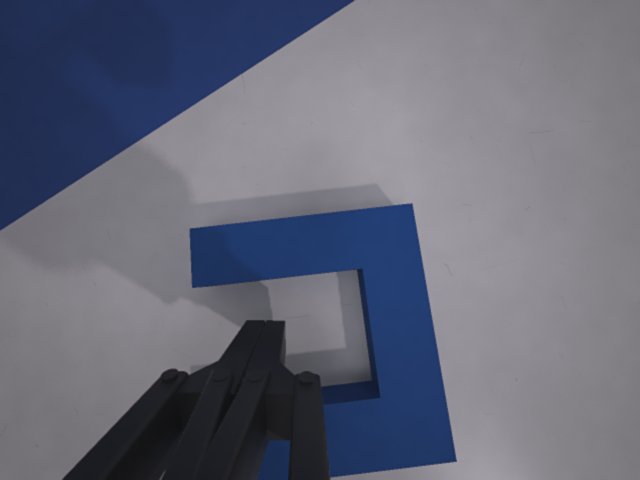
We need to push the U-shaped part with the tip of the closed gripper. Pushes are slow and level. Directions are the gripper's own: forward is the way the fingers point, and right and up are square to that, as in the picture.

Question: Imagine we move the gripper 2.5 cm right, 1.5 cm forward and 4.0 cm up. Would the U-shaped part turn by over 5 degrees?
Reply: Yes.
